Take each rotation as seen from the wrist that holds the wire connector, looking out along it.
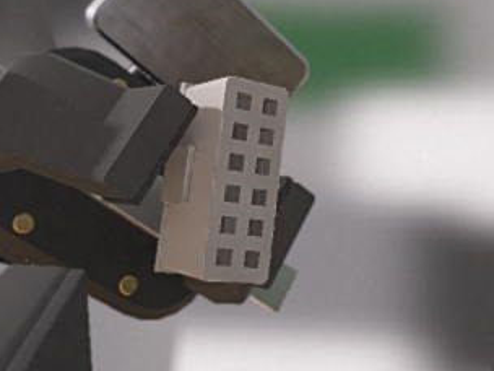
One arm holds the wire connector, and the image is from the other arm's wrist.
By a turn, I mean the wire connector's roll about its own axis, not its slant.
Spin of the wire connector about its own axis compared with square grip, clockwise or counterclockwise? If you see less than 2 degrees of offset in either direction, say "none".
clockwise
